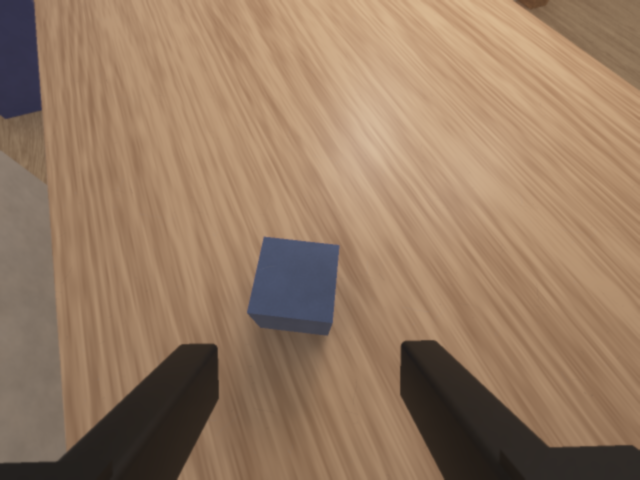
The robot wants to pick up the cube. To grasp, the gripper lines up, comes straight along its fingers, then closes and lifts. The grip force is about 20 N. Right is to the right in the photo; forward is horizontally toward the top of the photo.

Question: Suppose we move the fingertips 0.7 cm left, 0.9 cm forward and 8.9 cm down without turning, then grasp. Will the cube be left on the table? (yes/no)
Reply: yes
